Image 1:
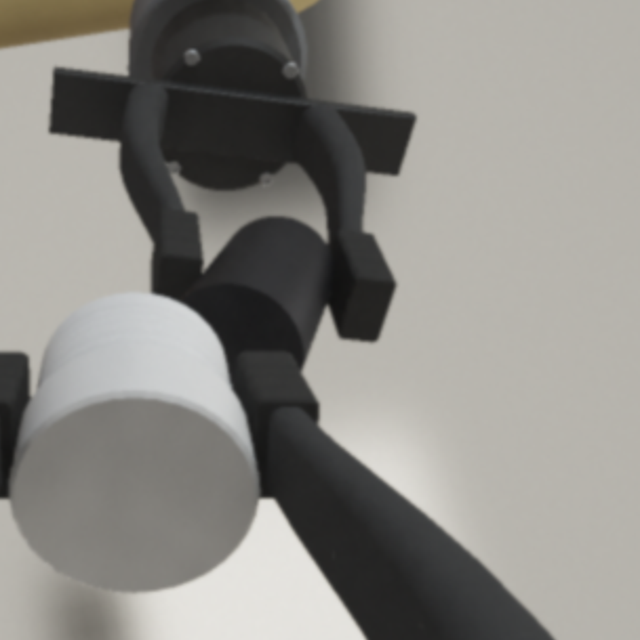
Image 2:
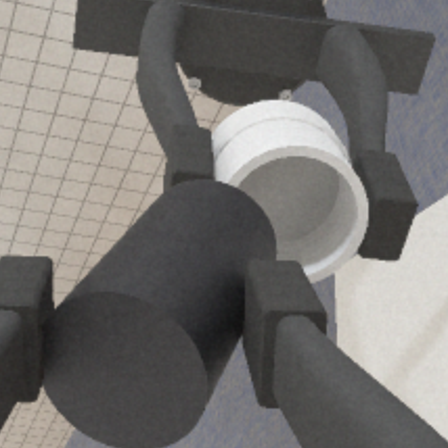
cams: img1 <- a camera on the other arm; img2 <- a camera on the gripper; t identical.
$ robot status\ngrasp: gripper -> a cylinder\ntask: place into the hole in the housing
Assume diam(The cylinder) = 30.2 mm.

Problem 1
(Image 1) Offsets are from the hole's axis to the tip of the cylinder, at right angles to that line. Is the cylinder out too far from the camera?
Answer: Yes
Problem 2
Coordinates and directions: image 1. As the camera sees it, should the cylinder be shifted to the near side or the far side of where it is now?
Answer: the near side
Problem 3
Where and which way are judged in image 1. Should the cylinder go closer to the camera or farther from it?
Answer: Closer
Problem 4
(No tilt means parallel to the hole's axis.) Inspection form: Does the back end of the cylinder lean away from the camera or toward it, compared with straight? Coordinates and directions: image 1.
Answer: The back end leans 6.4° away from the camera.
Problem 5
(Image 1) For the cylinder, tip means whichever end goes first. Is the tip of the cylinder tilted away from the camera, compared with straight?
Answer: No
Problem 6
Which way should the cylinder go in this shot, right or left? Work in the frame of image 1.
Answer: It should go left.
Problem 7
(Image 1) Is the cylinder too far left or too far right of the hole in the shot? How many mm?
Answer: Right, 19.8 mm
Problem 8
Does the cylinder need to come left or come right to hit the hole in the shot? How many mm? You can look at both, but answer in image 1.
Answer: Left, 19.8 mm
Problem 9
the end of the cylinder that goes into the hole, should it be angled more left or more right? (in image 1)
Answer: right
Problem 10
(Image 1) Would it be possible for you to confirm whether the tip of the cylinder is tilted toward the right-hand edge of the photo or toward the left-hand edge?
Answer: It is tilted toward the left-hand edge.
